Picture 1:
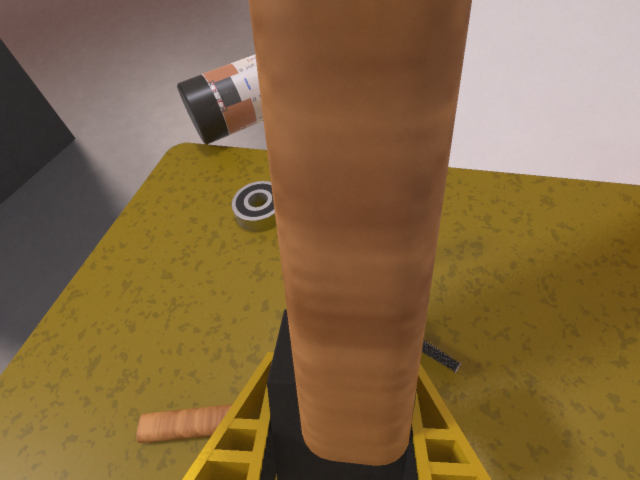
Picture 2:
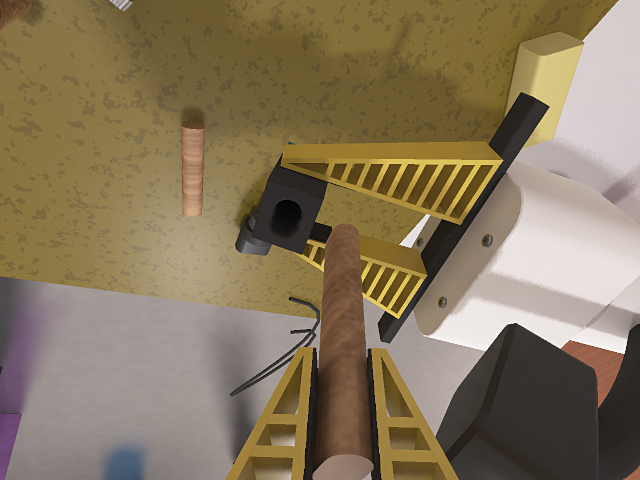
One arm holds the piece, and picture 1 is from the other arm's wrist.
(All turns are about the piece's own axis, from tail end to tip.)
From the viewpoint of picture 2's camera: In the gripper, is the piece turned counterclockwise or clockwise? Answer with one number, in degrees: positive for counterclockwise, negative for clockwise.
-24.8
